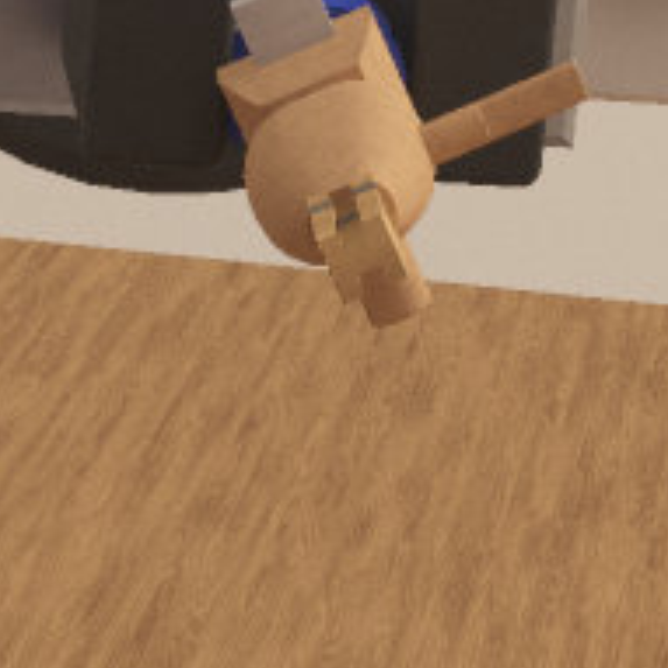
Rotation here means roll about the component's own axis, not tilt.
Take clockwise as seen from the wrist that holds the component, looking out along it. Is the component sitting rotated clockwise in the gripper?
Yes
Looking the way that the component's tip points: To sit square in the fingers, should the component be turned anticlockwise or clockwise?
Anticlockwise
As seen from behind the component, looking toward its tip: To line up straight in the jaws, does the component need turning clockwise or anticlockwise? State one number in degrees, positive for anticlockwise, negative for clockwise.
28
